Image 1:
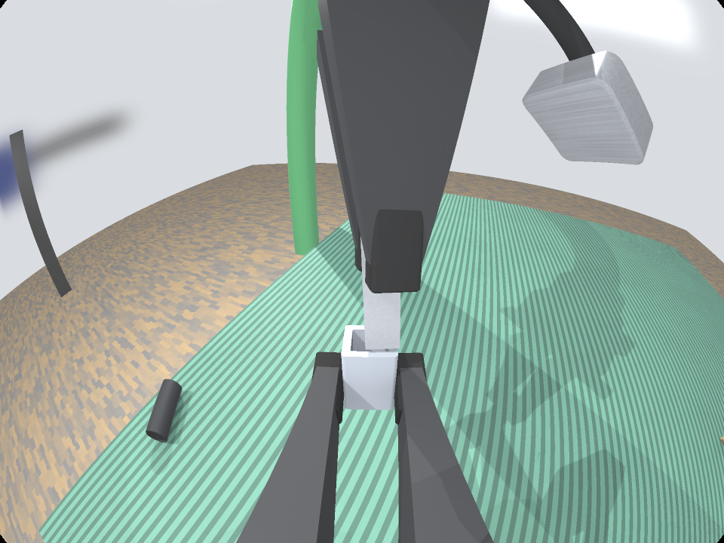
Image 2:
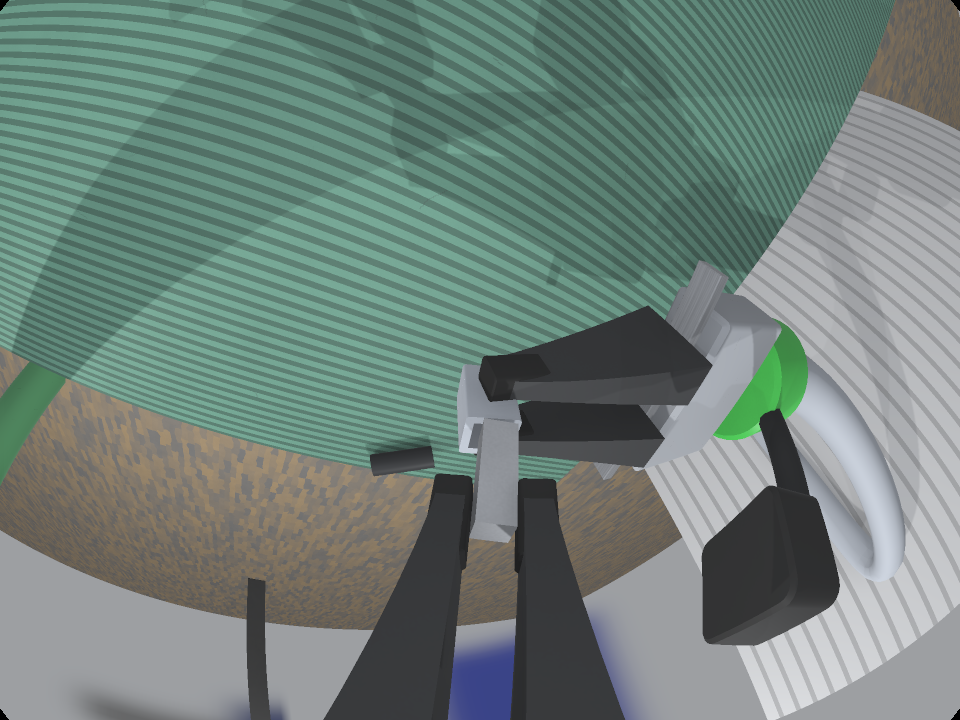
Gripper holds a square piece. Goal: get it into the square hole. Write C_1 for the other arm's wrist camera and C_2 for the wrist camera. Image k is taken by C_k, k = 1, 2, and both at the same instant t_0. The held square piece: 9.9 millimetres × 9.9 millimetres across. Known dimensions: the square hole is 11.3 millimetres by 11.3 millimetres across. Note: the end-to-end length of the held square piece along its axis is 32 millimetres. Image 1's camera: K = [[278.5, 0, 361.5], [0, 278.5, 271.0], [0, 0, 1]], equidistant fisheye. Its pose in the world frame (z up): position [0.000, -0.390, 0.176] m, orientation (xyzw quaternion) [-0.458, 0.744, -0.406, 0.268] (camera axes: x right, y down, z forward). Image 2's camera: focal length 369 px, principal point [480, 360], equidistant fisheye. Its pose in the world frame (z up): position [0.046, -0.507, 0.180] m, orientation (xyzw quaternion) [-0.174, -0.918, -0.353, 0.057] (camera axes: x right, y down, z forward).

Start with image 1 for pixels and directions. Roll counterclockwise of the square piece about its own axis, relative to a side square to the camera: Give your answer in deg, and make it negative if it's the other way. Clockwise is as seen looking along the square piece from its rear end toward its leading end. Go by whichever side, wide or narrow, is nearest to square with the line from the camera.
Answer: 2.1
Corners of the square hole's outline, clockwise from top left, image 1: [352, 329], [387, 329], [389, 351], [350, 351]
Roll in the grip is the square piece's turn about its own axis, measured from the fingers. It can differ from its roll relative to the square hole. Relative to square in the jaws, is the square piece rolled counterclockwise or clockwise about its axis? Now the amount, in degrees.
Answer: Clockwise, 9.9°
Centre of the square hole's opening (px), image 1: [369, 340]
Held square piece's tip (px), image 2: [497, 432]
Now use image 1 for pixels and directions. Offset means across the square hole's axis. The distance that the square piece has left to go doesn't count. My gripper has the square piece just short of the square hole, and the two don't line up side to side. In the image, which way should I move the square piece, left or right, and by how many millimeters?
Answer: Left, 3.7 mm
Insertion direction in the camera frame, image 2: [-0.07, -0.61, 0.79]
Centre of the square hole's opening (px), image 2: [489, 437]
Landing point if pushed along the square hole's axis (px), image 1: [381, 343]
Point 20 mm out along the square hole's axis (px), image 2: [496, 493]
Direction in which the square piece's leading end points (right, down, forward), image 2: [0.07, -0.62, 0.78]
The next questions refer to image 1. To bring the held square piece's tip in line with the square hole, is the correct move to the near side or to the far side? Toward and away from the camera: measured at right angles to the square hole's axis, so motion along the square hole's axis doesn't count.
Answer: Far side
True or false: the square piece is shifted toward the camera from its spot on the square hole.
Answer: True
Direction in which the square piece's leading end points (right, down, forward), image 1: [0.04, 0.97, 0.25]
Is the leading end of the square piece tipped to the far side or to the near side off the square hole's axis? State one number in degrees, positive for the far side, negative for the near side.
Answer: -7.9
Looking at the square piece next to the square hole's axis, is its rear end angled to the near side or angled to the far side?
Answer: Far side
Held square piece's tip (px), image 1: [381, 340]
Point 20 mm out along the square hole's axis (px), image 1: [370, 281]
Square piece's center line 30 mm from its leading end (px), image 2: [492, 524]
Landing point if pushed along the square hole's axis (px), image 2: [497, 429]
